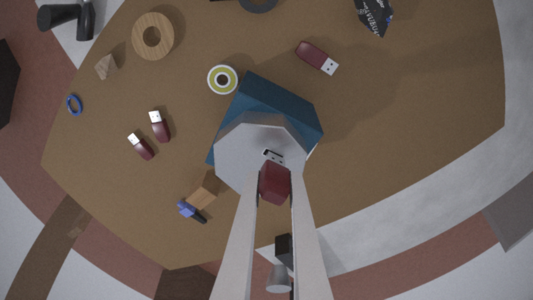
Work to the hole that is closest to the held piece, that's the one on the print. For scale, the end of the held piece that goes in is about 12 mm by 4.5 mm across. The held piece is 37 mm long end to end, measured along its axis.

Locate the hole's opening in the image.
(273, 155)
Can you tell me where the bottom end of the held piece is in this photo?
(275, 157)
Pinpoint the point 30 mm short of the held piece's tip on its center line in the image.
(274, 189)
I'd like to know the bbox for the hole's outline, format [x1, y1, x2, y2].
[262, 148, 283, 161]
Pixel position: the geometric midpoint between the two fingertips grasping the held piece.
(274, 175)
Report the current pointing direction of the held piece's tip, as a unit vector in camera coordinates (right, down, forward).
[0.05, -0.53, 0.85]
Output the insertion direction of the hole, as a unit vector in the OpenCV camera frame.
[0.04, -0.57, 0.82]
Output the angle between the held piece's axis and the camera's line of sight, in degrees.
34 degrees
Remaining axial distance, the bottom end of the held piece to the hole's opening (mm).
1.9 mm
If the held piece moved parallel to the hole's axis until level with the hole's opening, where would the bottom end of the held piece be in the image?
(275, 155)
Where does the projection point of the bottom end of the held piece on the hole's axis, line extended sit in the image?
(273, 157)
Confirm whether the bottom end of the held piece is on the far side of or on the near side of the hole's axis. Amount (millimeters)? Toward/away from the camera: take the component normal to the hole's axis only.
far side, 0.4 mm
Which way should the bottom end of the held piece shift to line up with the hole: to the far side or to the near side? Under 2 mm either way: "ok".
ok
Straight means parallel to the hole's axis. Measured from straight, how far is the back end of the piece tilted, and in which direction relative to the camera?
3°, toward the camera
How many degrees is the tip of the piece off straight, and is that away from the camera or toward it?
3°, away from the camera
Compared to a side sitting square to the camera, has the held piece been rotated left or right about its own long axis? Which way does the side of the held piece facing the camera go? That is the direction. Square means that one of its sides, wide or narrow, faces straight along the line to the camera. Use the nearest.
right
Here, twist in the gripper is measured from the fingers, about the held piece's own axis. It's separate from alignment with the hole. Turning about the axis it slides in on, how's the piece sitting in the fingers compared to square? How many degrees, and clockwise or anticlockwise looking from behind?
29 degrees clockwise
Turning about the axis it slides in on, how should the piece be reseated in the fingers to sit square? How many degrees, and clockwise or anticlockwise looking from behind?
29 degrees anticlockwise
